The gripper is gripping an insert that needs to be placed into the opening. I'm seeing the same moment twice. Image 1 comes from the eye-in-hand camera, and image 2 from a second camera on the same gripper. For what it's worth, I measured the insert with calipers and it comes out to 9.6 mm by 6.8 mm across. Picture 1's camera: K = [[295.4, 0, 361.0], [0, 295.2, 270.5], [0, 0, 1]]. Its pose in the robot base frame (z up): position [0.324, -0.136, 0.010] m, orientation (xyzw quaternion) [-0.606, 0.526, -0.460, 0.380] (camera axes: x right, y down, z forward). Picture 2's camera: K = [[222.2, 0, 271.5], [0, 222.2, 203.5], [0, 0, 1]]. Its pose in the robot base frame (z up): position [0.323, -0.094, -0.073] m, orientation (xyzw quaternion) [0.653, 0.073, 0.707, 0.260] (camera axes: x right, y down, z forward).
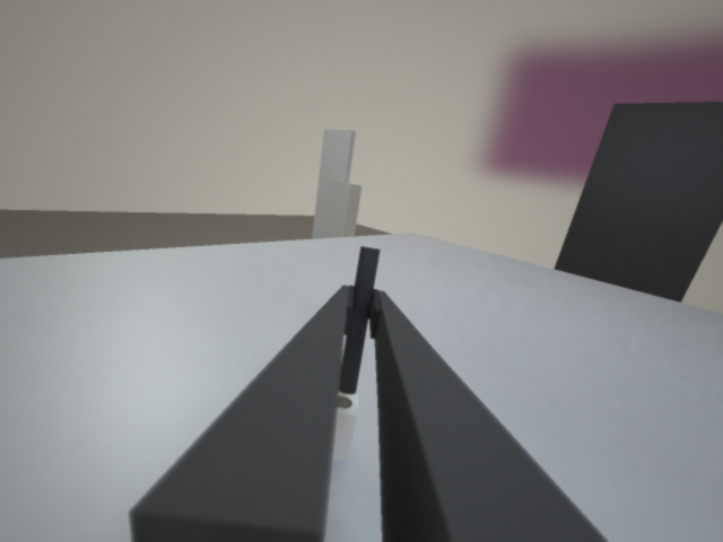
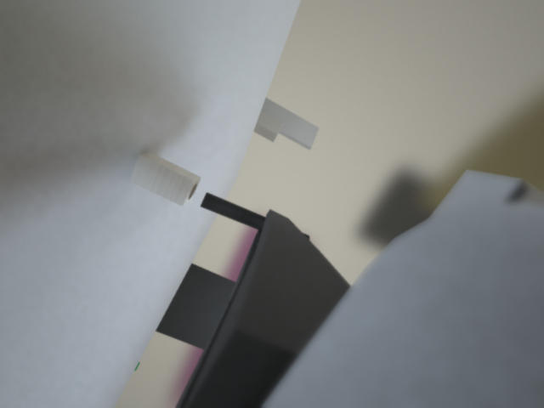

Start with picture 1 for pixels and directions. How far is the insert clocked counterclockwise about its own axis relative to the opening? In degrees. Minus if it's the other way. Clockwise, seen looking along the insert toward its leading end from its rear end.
1
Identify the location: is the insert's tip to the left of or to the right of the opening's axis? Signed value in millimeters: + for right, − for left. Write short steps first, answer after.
Leading end at (346, 390), opening at (341, 402)
Gap along the axis ≈ 7.2 mm
Pushed straight in, it lands at (344, 402)
Its miss has a component of 2.9 px right
Scale that way ≈ 1.95 px/mm
Offset = 2.9 / 1.95 = 1.5 mm
Answer: 1.5
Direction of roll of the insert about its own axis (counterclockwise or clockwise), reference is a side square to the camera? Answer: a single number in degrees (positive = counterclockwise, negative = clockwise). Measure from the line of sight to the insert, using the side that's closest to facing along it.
4
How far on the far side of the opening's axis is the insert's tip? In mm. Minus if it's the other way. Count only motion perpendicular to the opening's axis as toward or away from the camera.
0.2
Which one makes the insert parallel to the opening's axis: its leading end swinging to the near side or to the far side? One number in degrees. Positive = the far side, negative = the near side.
10
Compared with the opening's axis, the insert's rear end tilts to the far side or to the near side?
far side
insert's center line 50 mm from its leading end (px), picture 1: (362, 294)
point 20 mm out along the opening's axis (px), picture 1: (347, 369)
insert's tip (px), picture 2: (203, 199)
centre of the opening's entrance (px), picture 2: (192, 191)
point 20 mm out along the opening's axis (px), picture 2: (224, 206)
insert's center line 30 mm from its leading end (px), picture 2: (249, 218)
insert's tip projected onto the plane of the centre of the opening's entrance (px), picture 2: (191, 193)
